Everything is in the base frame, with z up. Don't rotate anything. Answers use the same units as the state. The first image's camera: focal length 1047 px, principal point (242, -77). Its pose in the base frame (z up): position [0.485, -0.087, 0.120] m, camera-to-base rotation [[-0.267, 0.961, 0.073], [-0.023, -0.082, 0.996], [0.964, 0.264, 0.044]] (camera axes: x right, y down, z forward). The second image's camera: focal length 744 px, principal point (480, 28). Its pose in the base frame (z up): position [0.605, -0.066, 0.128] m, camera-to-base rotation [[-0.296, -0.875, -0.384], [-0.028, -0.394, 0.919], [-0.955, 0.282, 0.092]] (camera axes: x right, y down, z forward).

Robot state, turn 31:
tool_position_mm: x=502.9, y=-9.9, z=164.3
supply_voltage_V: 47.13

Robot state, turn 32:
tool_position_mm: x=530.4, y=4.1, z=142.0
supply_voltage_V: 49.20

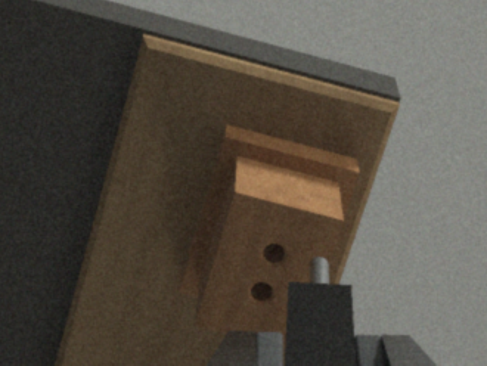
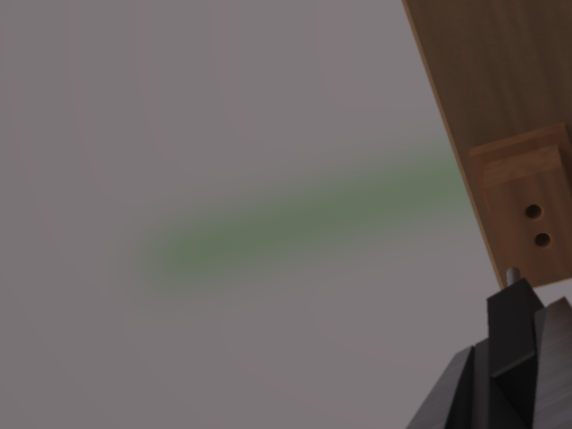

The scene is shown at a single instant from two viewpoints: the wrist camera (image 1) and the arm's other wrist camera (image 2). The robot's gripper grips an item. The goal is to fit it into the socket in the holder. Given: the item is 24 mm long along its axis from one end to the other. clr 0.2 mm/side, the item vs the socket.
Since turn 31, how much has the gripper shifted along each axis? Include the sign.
x=27.5, y=14.0, z=-22.3

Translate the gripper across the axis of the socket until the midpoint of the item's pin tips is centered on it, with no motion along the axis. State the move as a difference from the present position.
x=4.5, y=0.8, z=-4.2
